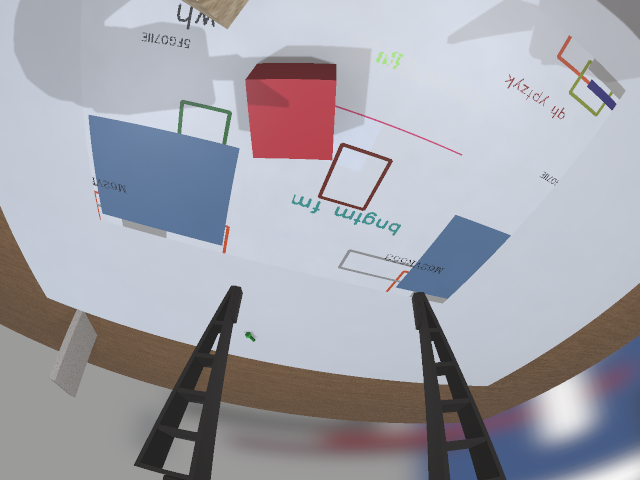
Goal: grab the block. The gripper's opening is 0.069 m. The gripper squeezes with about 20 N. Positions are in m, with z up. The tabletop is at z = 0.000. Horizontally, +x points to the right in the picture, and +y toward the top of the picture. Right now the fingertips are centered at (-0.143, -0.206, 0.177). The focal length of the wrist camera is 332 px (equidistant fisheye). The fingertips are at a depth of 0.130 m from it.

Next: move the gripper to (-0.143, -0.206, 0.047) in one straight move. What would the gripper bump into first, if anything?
Nothing
